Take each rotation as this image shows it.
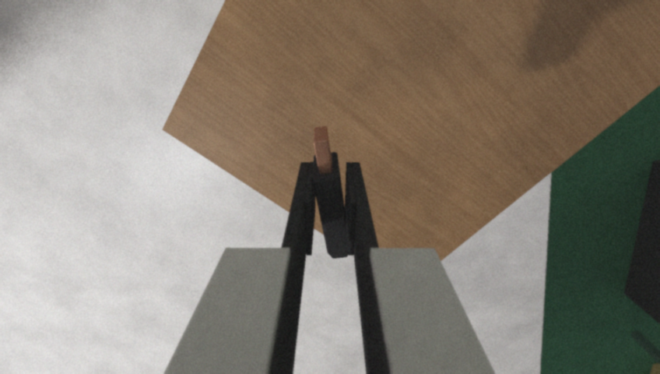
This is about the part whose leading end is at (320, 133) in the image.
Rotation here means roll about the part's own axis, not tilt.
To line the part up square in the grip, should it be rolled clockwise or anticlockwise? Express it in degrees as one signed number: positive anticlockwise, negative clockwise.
-1.8

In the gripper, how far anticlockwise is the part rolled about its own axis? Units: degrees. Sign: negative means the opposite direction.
1.8

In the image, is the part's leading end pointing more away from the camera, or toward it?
toward
